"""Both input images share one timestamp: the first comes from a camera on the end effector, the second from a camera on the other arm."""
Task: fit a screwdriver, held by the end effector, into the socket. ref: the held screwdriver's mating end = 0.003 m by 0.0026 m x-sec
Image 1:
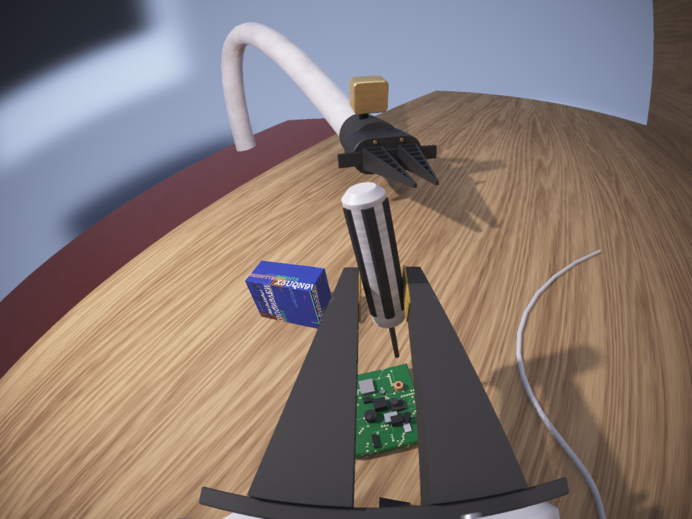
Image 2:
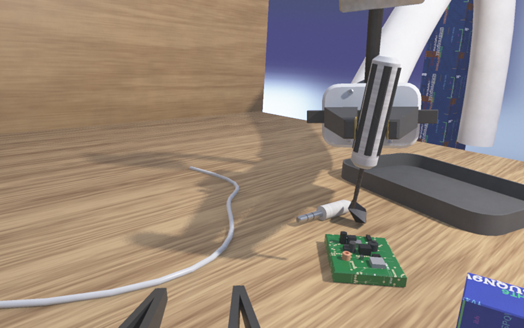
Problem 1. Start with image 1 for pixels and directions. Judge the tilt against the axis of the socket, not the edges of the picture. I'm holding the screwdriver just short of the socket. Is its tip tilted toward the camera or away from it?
Toward the camera.

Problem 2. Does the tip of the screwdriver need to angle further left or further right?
Further left

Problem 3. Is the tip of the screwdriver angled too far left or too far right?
Too far right
